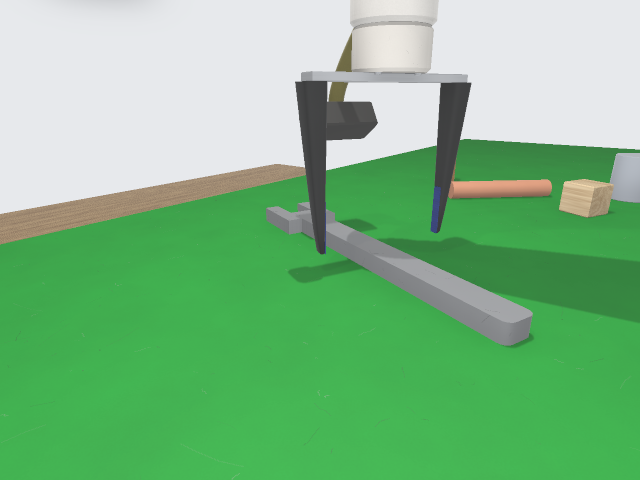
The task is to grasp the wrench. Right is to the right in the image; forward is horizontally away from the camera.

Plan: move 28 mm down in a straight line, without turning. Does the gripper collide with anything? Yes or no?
Yes
